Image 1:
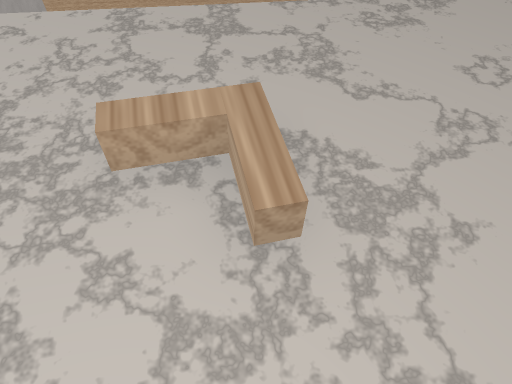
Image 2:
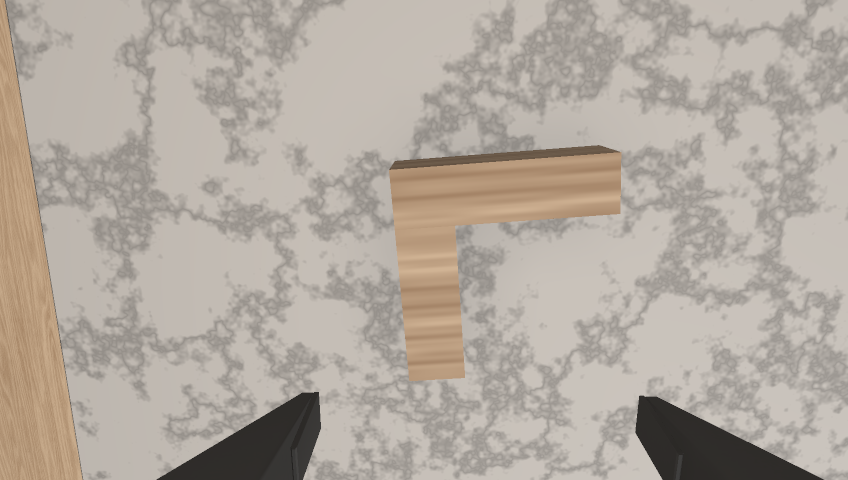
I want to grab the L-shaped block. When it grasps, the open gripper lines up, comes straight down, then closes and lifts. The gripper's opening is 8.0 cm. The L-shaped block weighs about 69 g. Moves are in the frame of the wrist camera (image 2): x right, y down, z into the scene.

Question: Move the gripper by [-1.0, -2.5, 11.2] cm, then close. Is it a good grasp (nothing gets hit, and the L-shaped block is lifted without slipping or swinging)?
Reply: Yes.
